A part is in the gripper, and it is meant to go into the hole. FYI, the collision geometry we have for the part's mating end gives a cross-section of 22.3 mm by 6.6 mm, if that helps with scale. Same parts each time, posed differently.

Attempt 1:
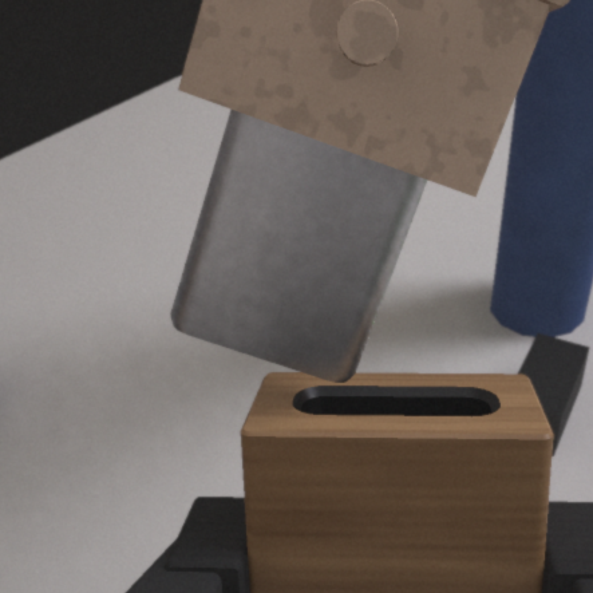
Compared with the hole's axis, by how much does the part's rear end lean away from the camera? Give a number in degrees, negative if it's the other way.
0

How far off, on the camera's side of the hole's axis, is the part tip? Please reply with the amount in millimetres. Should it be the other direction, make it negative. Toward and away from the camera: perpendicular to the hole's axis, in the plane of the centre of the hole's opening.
-0.9

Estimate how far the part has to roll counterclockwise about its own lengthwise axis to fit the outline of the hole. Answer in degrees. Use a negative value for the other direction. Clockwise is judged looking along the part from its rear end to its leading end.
-3
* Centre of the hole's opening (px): (395, 400)
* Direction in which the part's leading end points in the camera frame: [-0.33, 0.91, 0.26]

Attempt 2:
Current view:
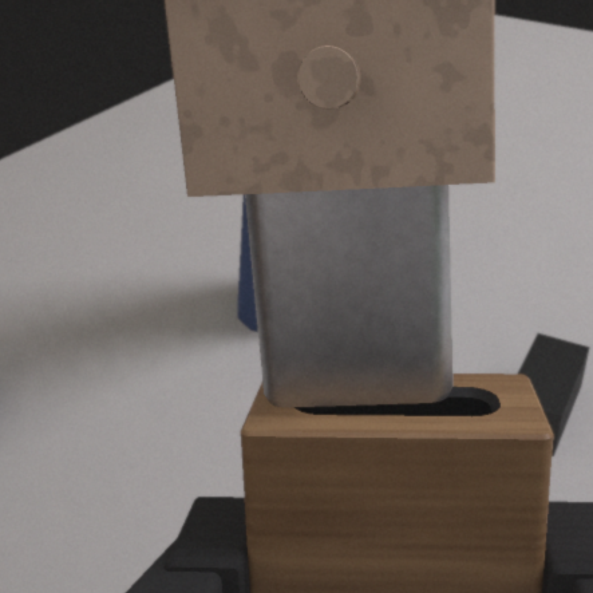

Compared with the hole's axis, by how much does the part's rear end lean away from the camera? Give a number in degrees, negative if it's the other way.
+1

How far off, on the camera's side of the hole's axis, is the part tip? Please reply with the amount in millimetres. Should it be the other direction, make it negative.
-0.1

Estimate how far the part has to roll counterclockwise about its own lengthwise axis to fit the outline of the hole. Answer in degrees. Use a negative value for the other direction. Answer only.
0
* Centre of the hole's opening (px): (395, 400)
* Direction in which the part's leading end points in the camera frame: [0.05, 0.96, 0.28]

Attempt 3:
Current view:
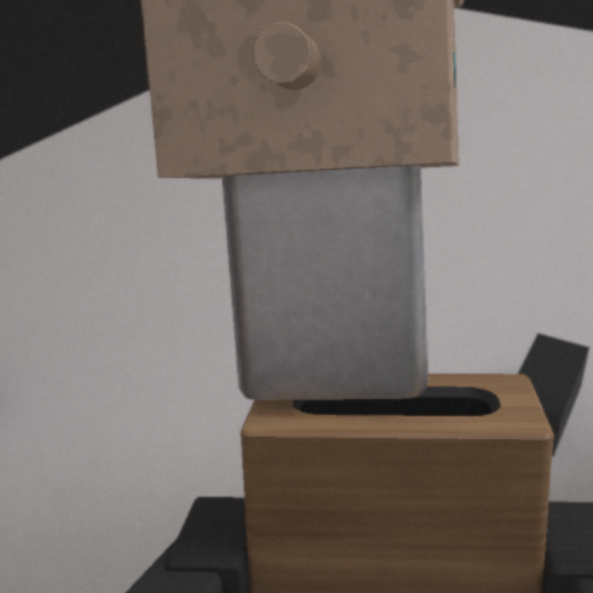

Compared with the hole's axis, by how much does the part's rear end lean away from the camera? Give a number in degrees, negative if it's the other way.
+8

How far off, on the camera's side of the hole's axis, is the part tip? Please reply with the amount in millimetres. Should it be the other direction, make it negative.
+0.9

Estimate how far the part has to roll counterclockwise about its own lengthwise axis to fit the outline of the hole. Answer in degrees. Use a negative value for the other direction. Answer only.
+6
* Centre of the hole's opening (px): (395, 400)
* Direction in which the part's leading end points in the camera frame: [0.05, 0.98, 0.17]

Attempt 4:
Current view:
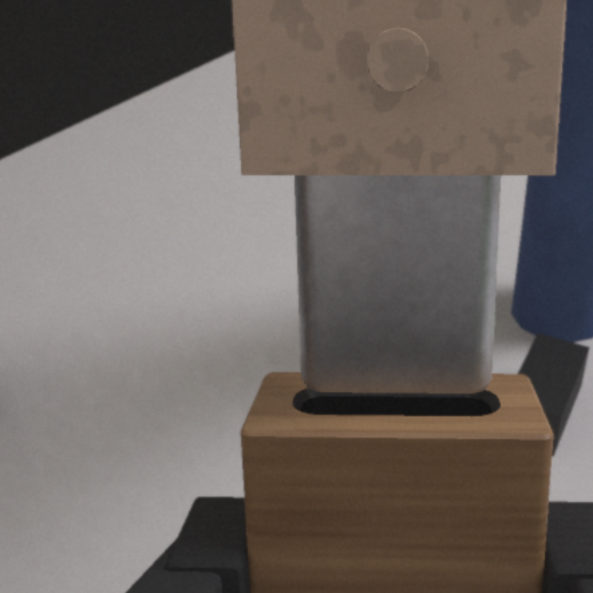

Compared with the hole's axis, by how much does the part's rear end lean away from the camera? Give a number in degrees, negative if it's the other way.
0

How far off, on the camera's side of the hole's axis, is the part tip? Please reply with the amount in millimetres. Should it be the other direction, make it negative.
0.0

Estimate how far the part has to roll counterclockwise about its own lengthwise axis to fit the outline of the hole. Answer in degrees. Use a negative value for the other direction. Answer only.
0
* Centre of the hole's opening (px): (395, 400)
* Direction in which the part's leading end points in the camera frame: [0.01, 0.95, 0.30]

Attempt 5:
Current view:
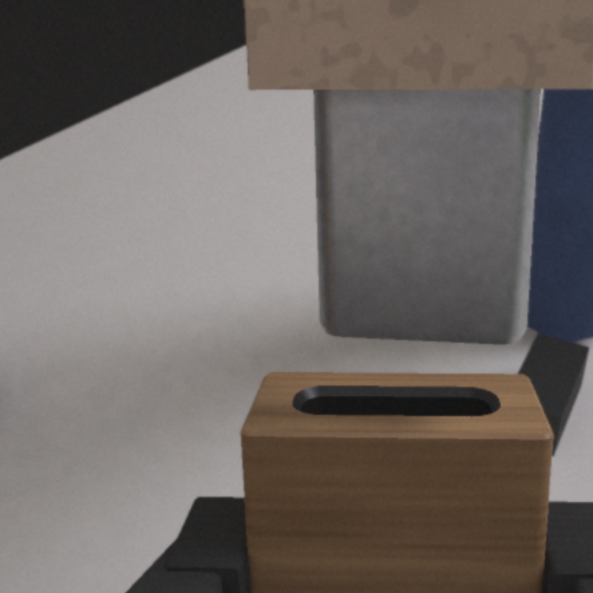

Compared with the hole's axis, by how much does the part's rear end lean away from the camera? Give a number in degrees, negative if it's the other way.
0

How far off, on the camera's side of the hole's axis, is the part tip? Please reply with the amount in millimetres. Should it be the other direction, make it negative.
+4.9

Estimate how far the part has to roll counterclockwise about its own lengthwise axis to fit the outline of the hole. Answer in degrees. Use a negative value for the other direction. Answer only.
+7
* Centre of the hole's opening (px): (395, 400)
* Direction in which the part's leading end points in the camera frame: [0.01, 0.95, 0.30]
